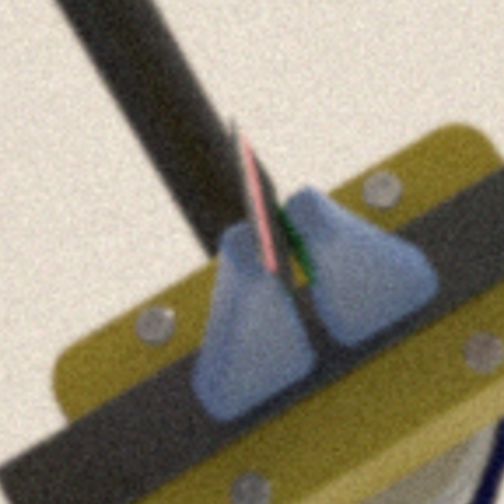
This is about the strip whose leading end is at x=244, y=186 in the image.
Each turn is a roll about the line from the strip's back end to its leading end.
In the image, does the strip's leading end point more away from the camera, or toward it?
Toward
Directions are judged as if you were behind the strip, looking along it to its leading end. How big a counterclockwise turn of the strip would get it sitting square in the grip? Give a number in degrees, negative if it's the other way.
-18.8
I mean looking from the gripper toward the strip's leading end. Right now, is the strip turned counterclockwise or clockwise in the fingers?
Counterclockwise
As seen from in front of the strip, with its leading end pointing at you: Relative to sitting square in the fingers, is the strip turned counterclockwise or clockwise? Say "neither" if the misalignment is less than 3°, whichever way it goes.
Clockwise
